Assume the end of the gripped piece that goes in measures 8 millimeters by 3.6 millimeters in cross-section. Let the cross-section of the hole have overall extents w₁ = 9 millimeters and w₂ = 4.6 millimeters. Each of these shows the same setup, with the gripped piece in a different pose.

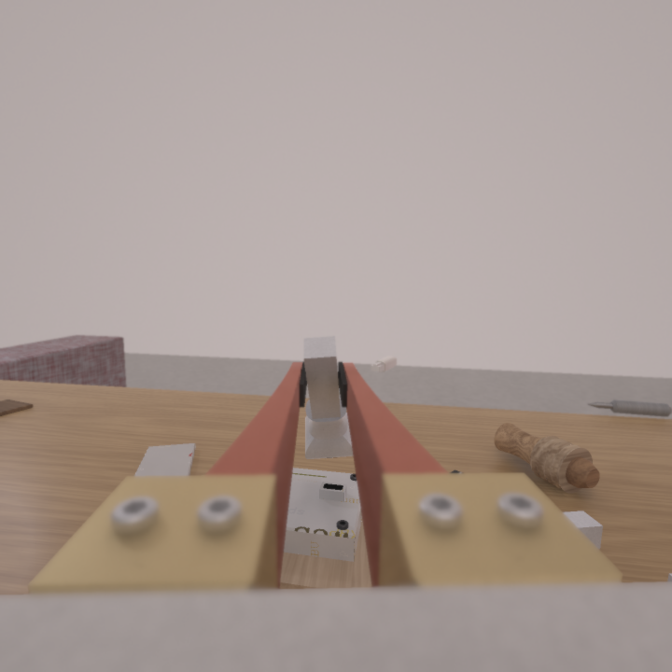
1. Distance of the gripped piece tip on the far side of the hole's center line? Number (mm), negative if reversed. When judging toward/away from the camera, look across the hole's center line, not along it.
-1.0
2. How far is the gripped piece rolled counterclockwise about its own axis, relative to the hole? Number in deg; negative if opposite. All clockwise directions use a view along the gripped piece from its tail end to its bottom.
+12
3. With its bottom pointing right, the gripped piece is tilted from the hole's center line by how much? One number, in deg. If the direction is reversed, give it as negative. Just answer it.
+4
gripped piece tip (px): [331, 455]
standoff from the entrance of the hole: 15.4 mm

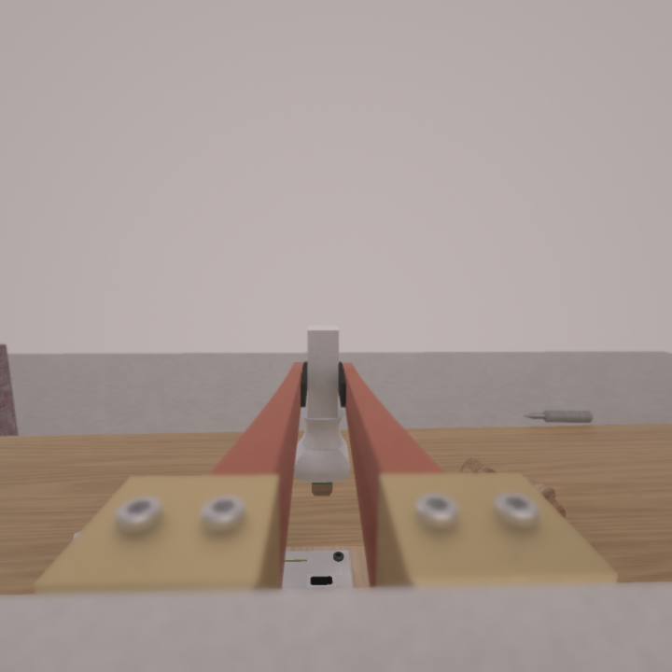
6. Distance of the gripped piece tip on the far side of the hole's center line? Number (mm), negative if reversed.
0.0
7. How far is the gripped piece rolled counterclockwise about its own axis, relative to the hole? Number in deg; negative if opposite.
0
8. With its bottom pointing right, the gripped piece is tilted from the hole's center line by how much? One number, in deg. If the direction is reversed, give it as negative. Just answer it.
0
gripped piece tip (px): [321, 494]
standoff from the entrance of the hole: 37.9 mm

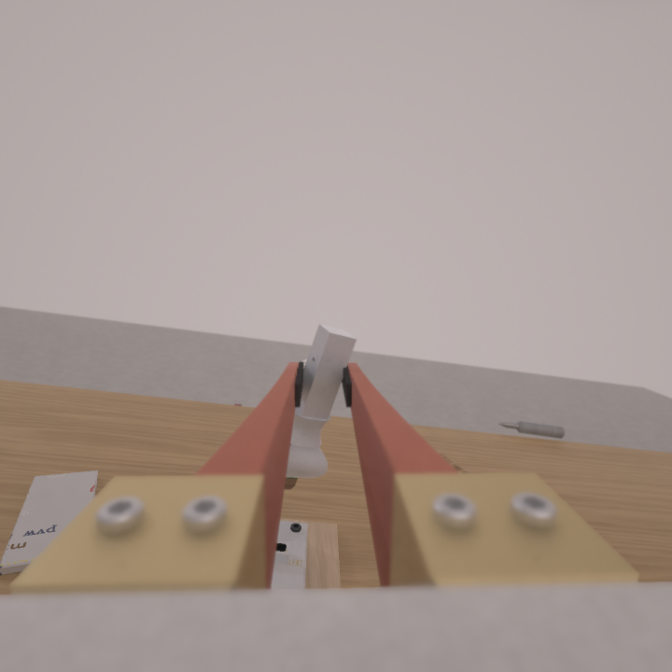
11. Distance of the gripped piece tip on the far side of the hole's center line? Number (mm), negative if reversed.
-2.0
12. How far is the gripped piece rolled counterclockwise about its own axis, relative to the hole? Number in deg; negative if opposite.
+22
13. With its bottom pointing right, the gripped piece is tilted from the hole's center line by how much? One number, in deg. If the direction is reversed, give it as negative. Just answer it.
-11
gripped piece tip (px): [283, 487]
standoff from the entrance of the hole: 28.0 mm

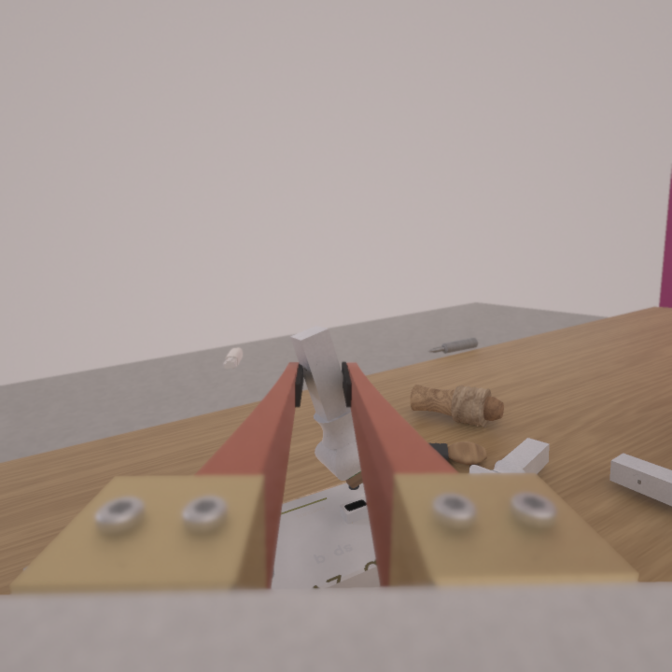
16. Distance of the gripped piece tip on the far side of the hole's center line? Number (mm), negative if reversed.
-2.8
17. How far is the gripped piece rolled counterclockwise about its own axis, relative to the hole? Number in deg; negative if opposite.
+3
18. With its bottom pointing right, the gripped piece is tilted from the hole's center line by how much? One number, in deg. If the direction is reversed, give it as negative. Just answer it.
+12
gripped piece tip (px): [357, 483]
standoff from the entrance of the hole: 11.7 mm

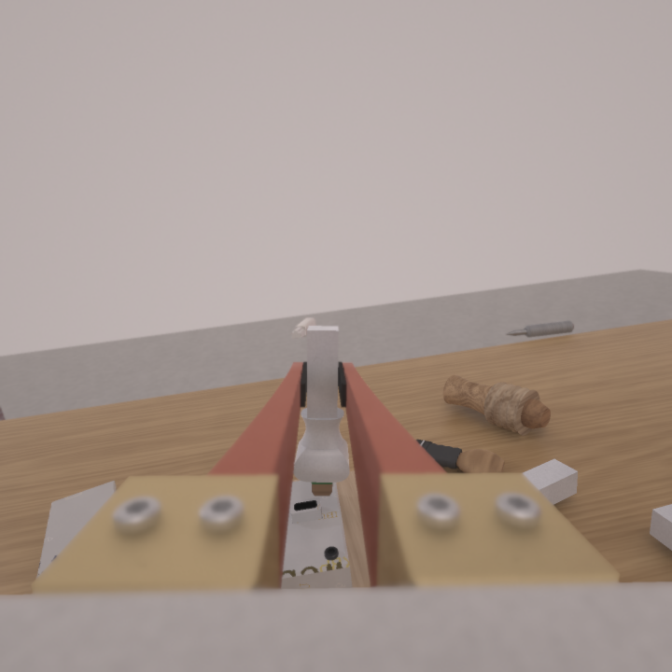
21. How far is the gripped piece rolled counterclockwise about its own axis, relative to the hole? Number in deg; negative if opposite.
-5
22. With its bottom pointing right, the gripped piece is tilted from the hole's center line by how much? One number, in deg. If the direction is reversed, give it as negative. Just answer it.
-8
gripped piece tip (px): [322, 494]
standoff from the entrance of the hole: 4.3 mm

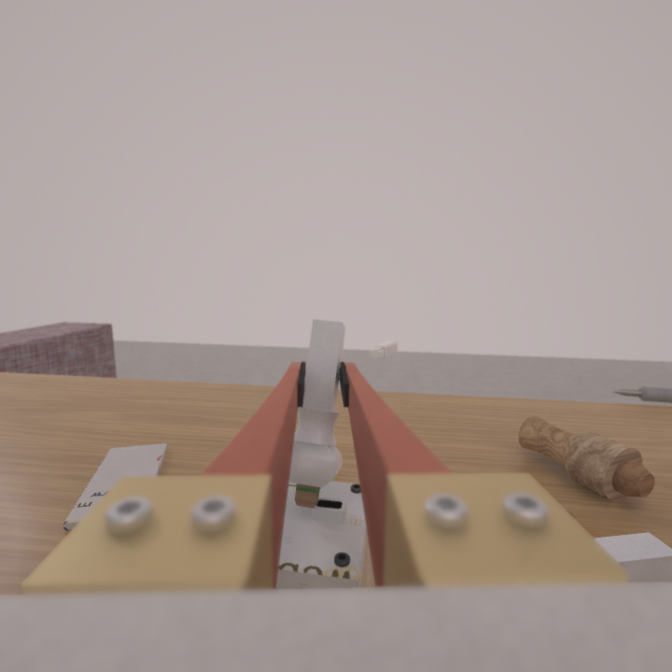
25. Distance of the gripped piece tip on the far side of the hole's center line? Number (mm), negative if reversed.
-3.1
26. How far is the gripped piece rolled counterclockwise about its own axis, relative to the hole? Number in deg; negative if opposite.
+1
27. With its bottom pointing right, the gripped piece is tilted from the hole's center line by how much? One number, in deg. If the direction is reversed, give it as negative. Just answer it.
-7
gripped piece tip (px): [305, 506]
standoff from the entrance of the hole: 1.4 mm
